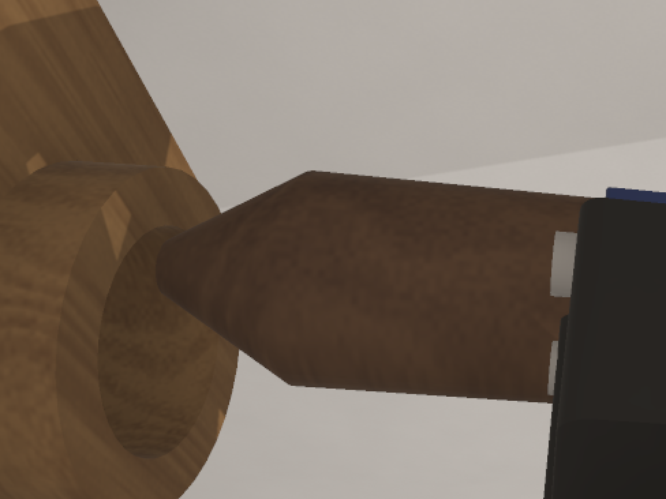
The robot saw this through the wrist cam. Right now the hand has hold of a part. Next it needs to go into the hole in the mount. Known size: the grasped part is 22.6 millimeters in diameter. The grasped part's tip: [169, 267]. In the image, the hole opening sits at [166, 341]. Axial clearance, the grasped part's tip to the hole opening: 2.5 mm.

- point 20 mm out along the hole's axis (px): [354, 350]
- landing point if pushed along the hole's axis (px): [143, 265]
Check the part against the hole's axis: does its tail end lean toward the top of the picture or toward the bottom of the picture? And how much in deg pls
2° down
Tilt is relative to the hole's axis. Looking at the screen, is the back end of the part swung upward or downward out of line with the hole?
downward
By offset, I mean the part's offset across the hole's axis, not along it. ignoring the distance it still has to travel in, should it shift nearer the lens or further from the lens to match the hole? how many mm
further from the lens, 5.8 mm
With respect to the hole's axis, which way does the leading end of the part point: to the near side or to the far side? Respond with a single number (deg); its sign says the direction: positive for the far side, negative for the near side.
-3
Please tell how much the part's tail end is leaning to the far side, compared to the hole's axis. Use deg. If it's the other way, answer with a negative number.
3
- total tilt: 3°
